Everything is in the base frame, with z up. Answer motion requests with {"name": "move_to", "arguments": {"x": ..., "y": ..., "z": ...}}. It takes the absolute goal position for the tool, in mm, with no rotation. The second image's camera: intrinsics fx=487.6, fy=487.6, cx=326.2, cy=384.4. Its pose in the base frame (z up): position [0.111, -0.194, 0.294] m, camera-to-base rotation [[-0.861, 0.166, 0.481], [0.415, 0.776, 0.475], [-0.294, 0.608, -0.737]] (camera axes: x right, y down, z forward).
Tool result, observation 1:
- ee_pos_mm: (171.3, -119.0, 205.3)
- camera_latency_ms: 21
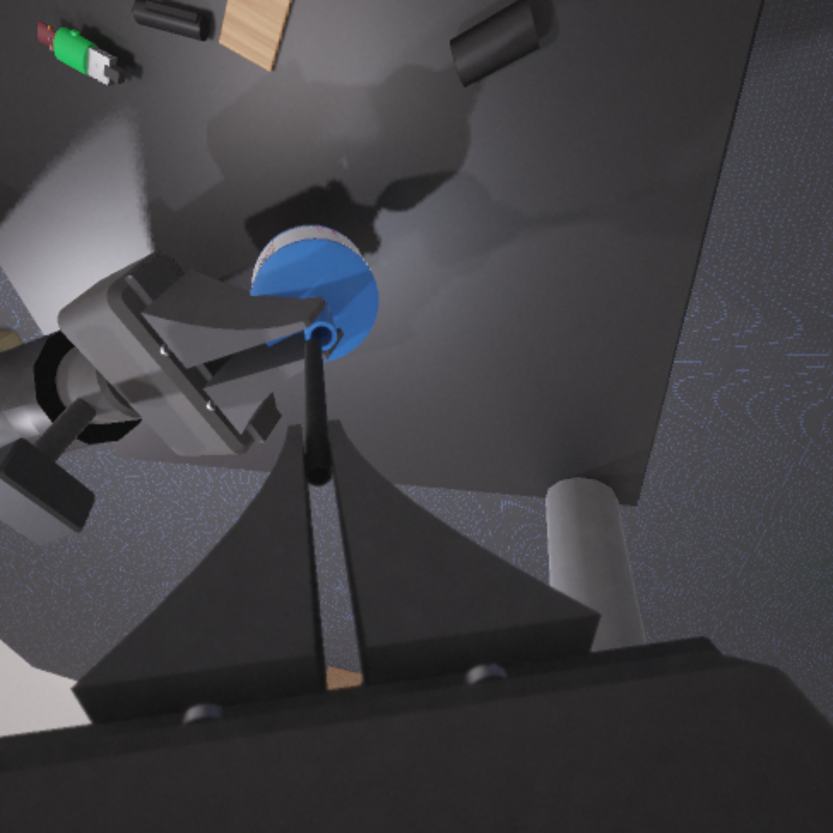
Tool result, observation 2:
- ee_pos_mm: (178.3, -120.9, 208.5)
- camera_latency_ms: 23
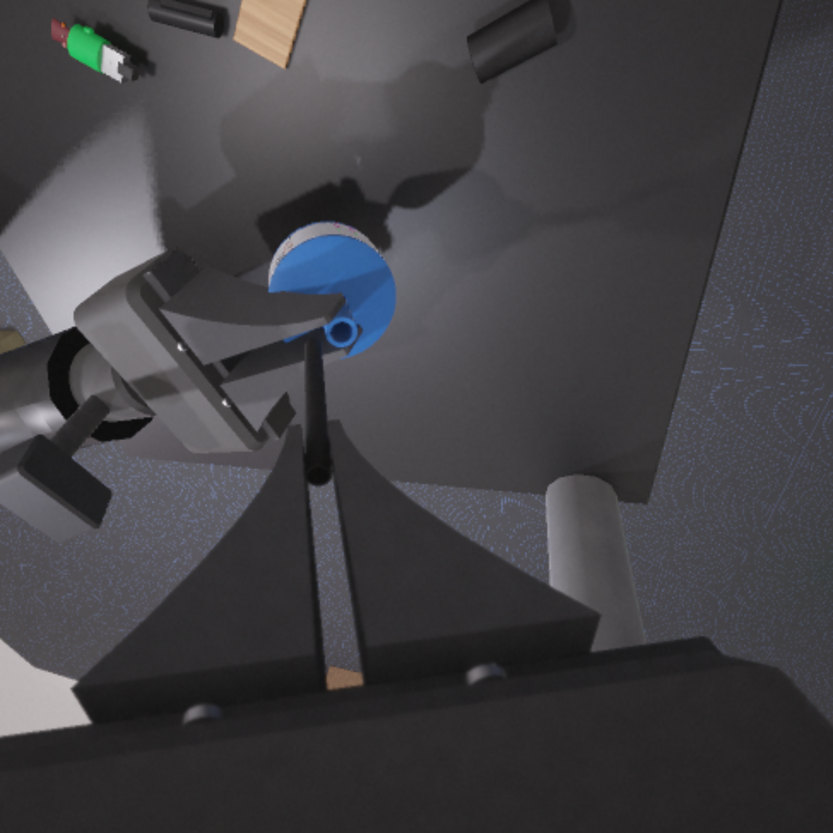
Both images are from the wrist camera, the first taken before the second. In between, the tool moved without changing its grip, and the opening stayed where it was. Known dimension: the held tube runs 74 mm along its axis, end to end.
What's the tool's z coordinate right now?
208.5 mm
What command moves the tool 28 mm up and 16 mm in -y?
{"name": "move_to", "arguments": {"x": 178.3, "y": -136.9, "z": 236.5}}
